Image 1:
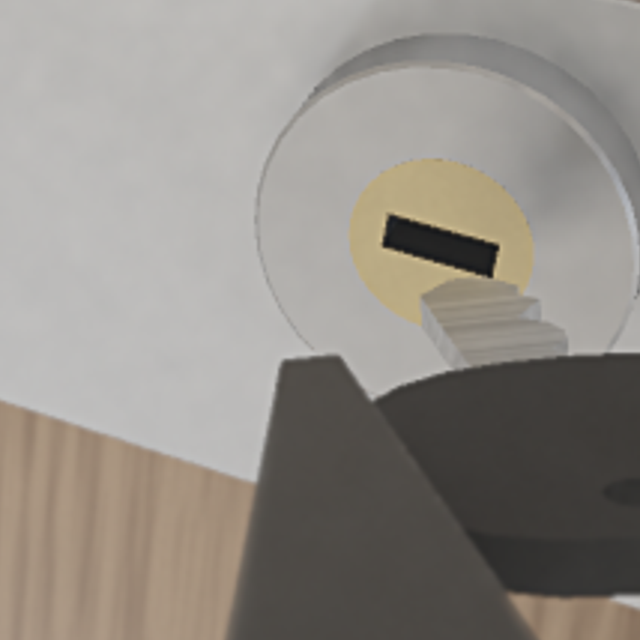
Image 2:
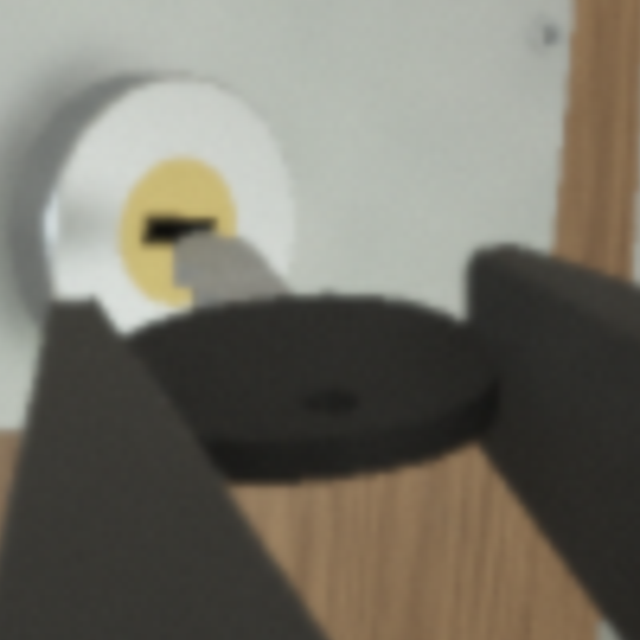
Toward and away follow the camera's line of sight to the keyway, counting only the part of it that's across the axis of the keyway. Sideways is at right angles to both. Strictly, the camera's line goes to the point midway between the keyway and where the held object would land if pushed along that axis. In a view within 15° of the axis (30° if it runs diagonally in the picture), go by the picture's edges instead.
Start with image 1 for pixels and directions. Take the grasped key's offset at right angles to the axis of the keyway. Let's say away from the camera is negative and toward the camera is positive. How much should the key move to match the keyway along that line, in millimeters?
-2 mm
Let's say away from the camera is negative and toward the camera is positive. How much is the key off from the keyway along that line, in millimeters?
+2 mm
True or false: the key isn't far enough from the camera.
True
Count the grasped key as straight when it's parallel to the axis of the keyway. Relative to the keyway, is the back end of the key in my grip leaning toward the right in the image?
Yes
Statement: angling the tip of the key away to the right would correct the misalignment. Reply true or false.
true
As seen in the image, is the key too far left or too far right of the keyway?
Too far right
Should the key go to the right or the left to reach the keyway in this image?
The left
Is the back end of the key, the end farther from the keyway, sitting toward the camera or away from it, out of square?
Toward the camera
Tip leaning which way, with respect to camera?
Away from the camera.
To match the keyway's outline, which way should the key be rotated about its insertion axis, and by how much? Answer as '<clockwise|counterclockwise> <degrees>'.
clockwise 14.4
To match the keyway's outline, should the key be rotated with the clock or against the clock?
with
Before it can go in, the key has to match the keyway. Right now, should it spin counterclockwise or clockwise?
clockwise
